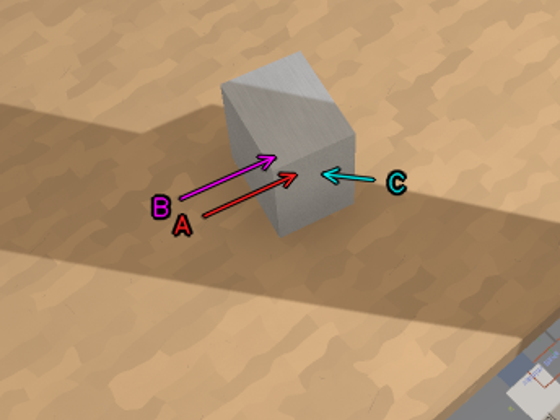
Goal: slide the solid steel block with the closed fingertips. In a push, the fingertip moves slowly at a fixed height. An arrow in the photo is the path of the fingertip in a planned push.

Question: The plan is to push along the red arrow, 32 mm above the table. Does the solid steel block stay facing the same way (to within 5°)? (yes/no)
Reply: no
